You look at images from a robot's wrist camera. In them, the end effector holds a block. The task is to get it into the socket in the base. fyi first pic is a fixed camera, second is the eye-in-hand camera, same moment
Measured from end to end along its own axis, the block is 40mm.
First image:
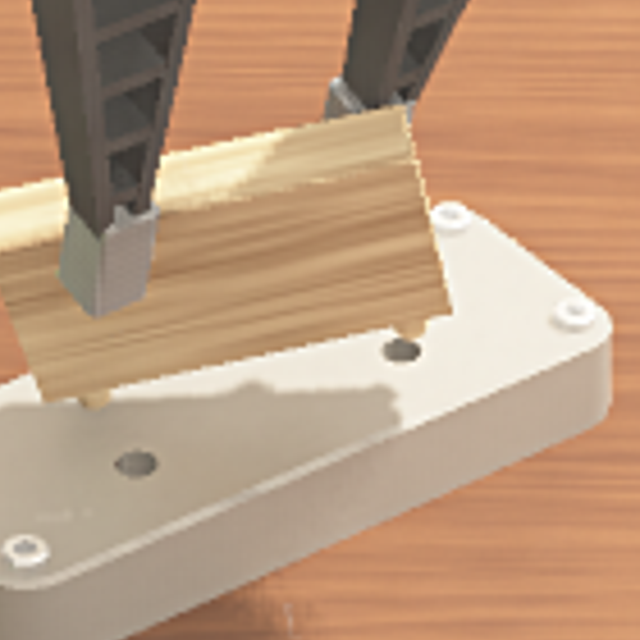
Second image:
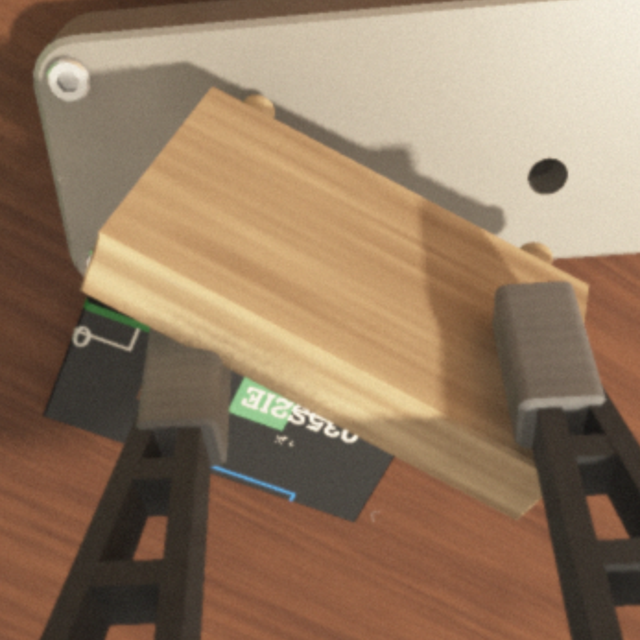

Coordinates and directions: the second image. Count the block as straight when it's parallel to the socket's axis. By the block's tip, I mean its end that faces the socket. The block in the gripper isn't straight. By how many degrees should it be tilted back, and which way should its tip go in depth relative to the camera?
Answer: 7°, tip away from the camera
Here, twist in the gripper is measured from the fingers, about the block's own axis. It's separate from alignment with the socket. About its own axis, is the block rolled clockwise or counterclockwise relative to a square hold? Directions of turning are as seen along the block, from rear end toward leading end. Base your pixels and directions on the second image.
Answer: clockwise
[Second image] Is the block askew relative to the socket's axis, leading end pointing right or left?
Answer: right
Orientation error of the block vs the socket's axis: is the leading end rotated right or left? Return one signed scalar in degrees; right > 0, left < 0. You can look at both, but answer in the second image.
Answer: 19
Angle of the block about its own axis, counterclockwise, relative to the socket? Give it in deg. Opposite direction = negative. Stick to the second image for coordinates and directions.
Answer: -29
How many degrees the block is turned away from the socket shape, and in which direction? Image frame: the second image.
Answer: 29° clockwise
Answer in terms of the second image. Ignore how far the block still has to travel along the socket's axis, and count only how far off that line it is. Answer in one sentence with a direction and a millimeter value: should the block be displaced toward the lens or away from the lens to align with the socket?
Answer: It should be displaced 3 mm away from the lens.
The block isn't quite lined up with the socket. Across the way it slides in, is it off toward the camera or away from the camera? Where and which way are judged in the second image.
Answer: toward
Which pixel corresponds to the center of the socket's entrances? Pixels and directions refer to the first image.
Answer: (271, 406)
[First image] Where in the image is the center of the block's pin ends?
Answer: (254, 362)
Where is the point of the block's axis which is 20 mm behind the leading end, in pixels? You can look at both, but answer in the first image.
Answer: (225, 272)
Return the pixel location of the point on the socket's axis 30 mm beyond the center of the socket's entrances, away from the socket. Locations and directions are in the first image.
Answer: (265, 216)
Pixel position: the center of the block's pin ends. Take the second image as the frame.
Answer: (397, 180)
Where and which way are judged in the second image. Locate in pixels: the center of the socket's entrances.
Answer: (396, 188)
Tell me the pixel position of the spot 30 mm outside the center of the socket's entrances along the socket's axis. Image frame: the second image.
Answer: (419, 290)
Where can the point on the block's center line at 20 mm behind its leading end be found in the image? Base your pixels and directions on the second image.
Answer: (360, 269)
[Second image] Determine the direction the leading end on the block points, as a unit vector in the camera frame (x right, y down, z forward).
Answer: [0.32, -0.60, 0.73]
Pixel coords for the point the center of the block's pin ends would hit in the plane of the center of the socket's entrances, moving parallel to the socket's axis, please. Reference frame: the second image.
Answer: (394, 166)
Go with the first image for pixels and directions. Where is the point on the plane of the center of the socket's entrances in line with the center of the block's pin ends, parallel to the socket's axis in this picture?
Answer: (255, 394)
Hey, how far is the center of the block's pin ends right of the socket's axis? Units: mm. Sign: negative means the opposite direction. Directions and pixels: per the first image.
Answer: -2
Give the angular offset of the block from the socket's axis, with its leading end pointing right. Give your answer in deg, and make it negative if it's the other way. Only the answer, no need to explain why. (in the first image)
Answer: 9
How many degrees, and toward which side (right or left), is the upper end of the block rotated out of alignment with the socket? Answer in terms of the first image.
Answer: 9° to the left
